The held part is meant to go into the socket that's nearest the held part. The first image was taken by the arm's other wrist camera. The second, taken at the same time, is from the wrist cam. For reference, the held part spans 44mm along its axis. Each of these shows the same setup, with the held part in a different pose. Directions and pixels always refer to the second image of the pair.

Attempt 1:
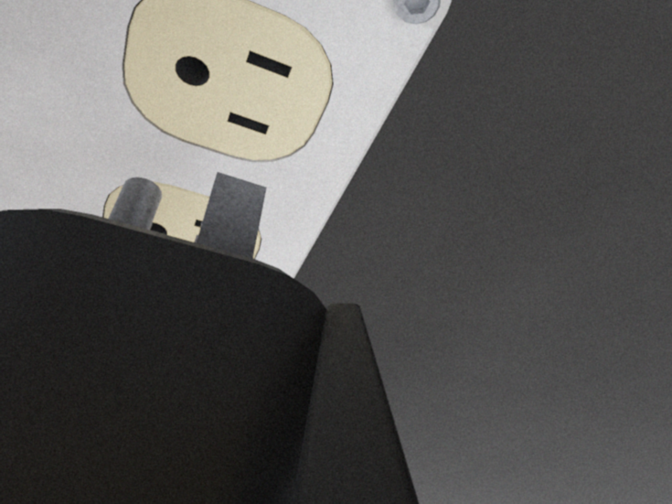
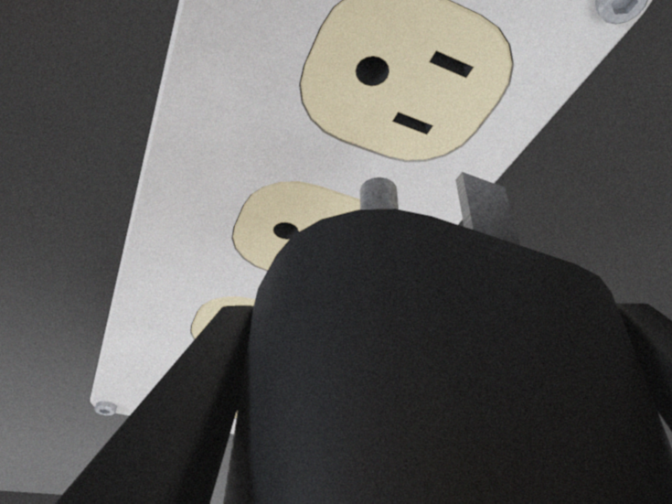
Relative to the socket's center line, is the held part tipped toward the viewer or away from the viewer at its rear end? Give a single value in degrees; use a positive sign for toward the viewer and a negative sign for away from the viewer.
0
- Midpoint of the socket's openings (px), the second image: [404, 84]
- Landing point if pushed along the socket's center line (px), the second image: [405, 82]
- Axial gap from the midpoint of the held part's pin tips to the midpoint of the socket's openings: 28 mm

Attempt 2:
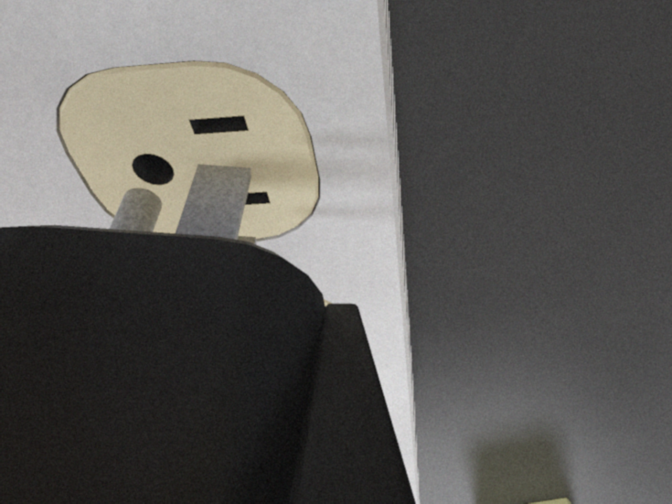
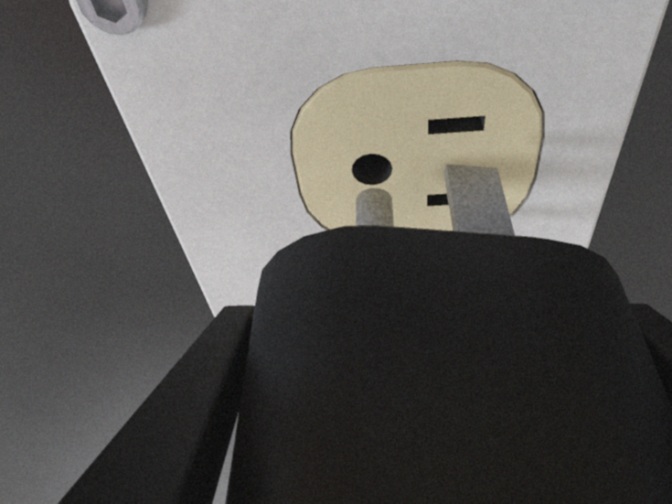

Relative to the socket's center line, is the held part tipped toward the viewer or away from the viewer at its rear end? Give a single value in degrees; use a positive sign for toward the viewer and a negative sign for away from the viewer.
-2
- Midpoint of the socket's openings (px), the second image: [415, 166]
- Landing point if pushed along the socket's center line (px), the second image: [415, 176]
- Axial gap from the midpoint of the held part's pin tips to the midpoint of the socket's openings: 5 mm
